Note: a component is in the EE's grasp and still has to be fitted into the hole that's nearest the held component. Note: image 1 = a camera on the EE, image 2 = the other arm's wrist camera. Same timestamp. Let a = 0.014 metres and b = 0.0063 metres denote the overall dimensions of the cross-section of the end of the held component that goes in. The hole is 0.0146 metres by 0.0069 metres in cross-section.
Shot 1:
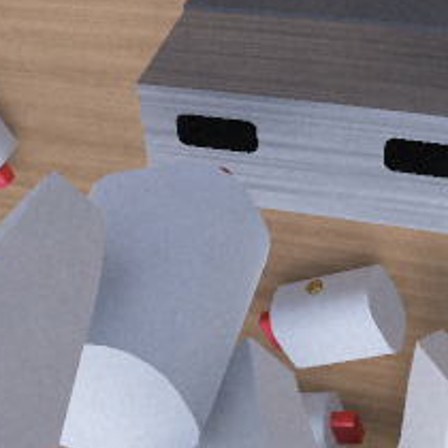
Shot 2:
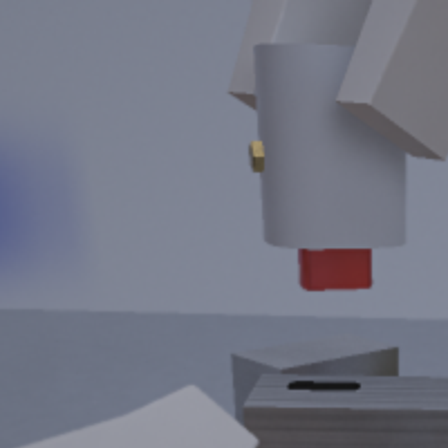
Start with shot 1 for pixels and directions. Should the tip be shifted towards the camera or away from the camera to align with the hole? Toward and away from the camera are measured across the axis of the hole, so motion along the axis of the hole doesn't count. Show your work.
Shot 1: tip at (195, 186), hole at (216, 133)
Shot 2: tip at (336, 287), hole at (324, 385)
Let g be the gap along the axis, d the offset away from shot 1's camera, and s the offset to the right in shot 1
s ≈ 0.7 mm
In shot 1 it looks 8.7 mm out along the axis: 0.65 g + 0.76 d = 8.7
In shot 2 it looks 19.2 mm out along the axis: 0.97 g - 0.22 d - 0.13 s = 19.2
Solving: g = 18.8 mm, d = -4.7 mm
Final answer: away

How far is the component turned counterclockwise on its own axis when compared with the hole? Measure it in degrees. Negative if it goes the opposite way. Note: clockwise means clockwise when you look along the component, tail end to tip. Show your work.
Across its tip, its midline runs from (158, 192) to (234, 181)
Matched to the hole, that would run from (155, 181) to (237, 192)
So it's rolled about 19° counterclockwise
Final answer: 19

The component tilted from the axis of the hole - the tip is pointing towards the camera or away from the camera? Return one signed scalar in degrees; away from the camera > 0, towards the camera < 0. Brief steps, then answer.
If it were straight, the component would be seen about 44° from end-on
It's seen about 44° from end-on
Its tail end leans 44 - 44 = 0°
Final answer: 0

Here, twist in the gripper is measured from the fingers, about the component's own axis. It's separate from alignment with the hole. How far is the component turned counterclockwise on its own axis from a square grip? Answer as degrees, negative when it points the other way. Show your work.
Across its tip, its midline runs from (158, 192) to (234, 181)
Square in the fingers, that would run from (168, 204) to (225, 168)
So it's rolled about 23° clockwise
Final answer: -23

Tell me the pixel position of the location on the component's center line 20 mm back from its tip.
(151, 278)

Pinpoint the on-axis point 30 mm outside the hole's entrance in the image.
(159, 251)

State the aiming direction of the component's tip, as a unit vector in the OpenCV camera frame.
[0.33, -0.63, 0.70]

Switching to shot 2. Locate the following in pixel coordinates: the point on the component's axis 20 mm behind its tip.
(333, 179)

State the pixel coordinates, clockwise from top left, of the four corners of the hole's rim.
(289, 380), (361, 382), (359, 391), (285, 389)

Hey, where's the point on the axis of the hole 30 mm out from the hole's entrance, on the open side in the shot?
(319, 231)

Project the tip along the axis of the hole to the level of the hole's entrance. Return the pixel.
(338, 381)

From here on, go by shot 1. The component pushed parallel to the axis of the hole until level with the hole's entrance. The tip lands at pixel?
(229, 116)

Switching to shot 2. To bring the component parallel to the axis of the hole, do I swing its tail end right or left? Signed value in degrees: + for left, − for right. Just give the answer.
0

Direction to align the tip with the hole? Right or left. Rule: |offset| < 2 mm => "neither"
left

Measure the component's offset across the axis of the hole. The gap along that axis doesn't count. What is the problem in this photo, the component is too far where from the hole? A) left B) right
B
